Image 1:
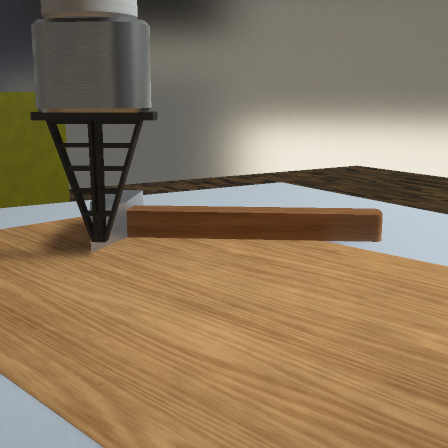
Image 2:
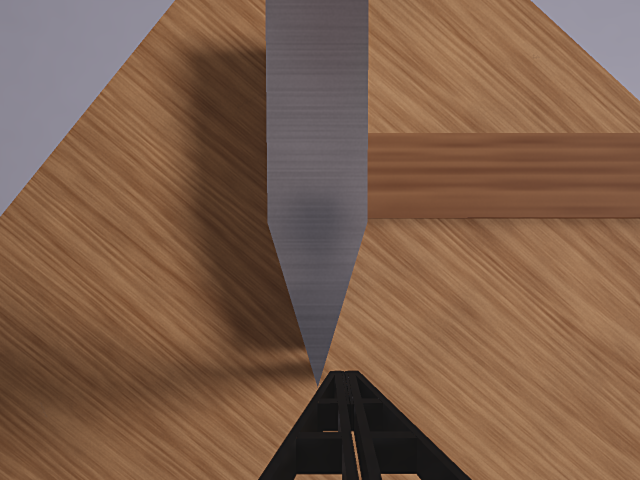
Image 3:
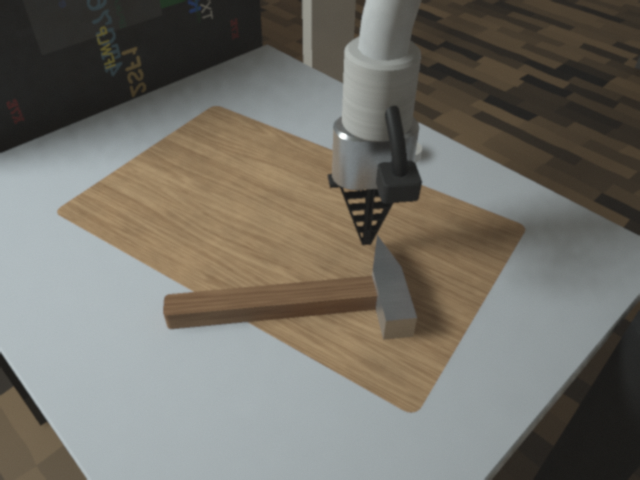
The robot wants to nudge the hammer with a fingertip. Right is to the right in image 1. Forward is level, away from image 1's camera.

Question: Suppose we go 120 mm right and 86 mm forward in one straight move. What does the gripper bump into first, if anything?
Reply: The hammer
